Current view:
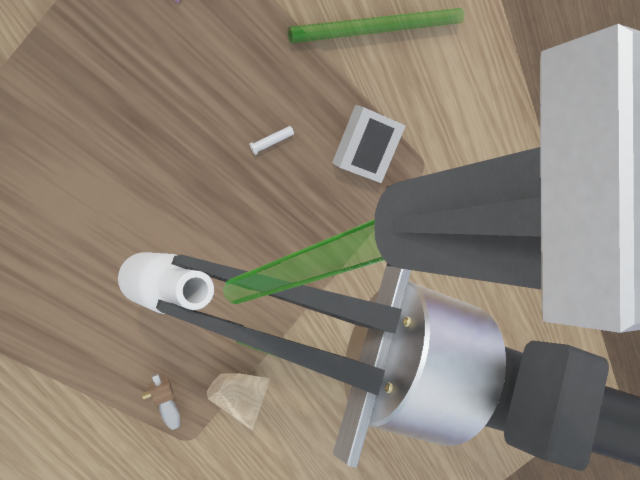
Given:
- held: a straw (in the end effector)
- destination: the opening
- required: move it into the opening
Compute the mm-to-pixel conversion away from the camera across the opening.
2.2
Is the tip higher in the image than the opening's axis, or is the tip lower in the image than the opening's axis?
higher
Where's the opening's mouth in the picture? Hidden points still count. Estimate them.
(195, 290)
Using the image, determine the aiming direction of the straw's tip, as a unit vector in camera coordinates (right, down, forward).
[-0.49, 0.21, 0.85]
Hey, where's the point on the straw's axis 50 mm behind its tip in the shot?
(289, 272)
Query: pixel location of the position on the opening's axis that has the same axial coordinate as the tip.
(213, 294)
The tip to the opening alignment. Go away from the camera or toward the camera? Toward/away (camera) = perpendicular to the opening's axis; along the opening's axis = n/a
toward
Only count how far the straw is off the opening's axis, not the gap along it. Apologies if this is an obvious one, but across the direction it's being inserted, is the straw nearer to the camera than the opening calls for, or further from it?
further
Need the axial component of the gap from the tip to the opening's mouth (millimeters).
23.4 mm
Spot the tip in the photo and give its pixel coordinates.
(235, 290)
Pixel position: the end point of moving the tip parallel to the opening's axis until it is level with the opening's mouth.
(216, 287)
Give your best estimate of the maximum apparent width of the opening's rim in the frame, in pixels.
27 px
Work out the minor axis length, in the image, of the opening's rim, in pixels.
25 px
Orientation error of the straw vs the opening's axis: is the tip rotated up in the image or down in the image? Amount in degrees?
down, 11°
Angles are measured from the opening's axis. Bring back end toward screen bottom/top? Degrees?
Toward screen bottom, 11°
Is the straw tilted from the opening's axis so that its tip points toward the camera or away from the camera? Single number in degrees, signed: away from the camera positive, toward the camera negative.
+3
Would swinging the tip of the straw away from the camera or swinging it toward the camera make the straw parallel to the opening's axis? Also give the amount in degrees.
toward, 3°
